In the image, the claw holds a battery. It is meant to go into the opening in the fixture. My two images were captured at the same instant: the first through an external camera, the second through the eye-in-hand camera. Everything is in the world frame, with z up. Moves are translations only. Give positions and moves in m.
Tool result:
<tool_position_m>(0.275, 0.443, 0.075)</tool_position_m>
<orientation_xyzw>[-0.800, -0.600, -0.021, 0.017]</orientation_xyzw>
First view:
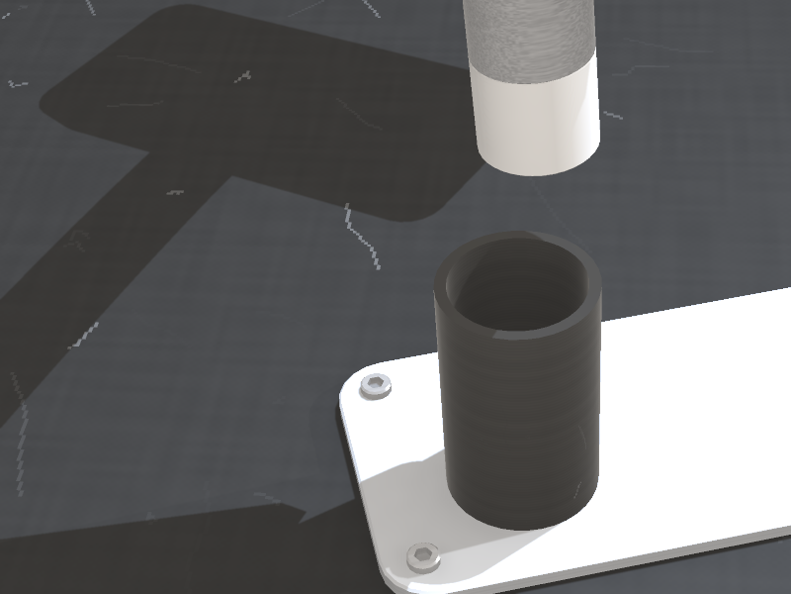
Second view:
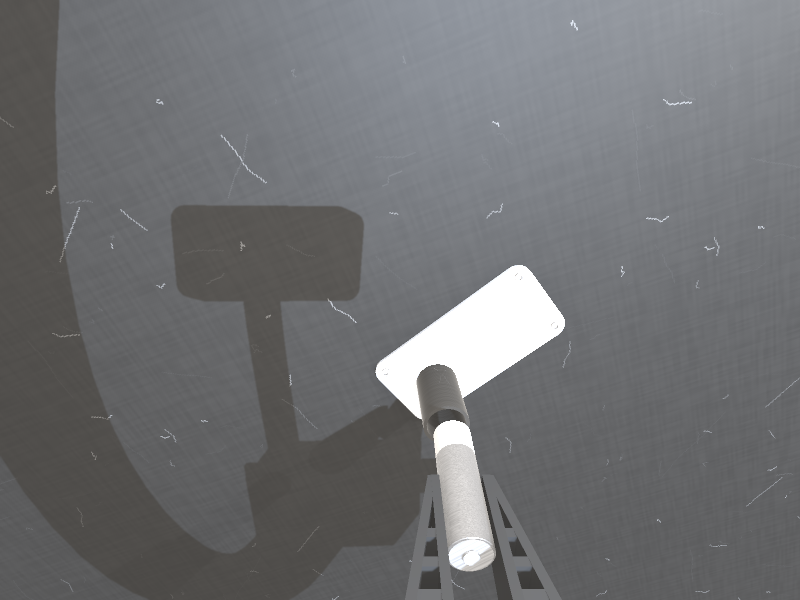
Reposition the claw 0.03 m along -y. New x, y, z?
(0.275, 0.413, 0.075)
